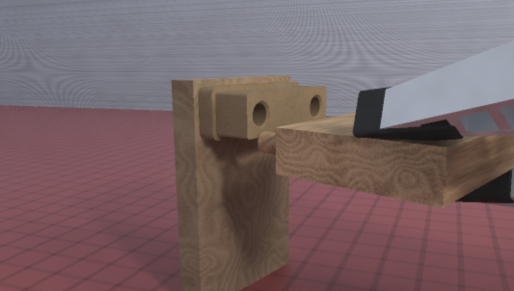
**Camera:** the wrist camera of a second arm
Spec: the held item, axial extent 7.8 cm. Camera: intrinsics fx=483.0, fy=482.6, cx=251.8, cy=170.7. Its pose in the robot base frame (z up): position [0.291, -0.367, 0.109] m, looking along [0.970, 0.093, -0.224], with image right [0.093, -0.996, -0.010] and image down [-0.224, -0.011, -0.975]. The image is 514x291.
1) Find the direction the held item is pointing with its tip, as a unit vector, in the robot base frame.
[0.63, 0.78, 0.00]
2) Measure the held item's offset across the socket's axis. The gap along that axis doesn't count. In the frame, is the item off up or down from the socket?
down
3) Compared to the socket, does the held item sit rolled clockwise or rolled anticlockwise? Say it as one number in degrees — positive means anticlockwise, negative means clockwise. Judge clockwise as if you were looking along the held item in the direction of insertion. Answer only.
1
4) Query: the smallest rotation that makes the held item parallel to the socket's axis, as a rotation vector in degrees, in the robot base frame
[0, 0, 5]
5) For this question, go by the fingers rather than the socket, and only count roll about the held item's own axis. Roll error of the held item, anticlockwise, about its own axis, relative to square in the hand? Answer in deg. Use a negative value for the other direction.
30
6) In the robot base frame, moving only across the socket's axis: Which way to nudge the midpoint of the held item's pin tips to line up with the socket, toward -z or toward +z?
+z
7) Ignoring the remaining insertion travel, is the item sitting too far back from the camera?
Yes.
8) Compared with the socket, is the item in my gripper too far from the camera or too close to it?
It's too far from the camera.
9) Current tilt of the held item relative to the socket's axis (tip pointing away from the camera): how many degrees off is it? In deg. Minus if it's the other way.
5
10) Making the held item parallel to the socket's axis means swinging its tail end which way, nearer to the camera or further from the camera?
further
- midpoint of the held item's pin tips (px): [296, 135]
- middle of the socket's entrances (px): [290, 110]
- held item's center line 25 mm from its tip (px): [346, 141]
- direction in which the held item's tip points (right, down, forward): [-0.72, -0.15, 0.68]
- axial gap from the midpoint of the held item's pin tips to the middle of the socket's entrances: 3.0 mm
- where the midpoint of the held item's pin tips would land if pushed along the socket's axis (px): [290, 134]
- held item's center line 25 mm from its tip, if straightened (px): [349, 140]
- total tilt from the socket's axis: 5 deg
